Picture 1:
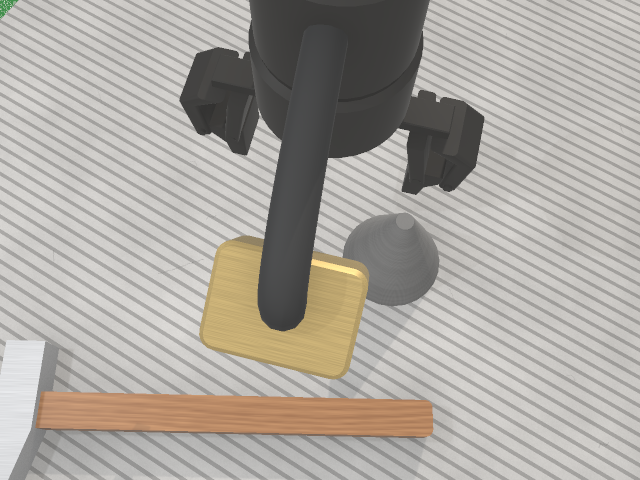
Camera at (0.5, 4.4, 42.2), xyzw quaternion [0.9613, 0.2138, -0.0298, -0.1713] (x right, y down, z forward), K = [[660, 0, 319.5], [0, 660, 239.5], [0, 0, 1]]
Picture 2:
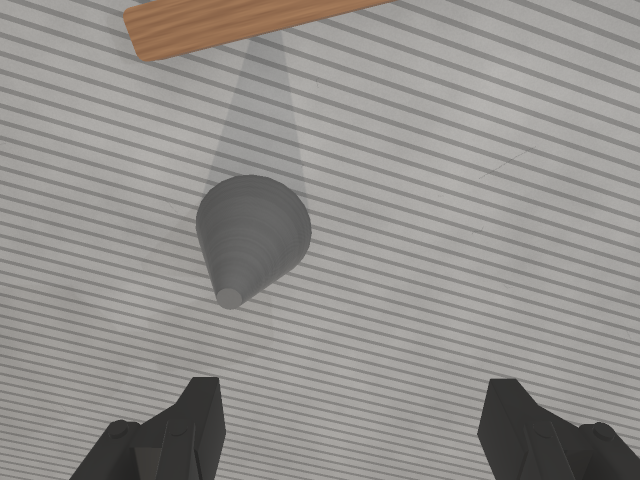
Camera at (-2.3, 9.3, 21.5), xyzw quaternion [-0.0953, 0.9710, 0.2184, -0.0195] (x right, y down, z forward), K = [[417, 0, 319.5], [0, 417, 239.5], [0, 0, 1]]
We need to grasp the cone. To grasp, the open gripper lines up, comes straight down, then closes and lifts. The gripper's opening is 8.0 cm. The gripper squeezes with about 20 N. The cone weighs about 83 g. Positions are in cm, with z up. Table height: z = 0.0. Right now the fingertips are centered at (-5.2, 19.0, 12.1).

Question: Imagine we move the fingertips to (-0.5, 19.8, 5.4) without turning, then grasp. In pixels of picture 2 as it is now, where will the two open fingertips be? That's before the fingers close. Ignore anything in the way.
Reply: (148, 285) and (325, 286)

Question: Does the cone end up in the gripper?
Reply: Yes.

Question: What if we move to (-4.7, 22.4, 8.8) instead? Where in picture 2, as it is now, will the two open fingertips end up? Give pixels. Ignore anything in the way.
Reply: (218, 399) and (411, 400)

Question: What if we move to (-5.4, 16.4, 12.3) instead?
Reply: (237, 343) and (526, 344)
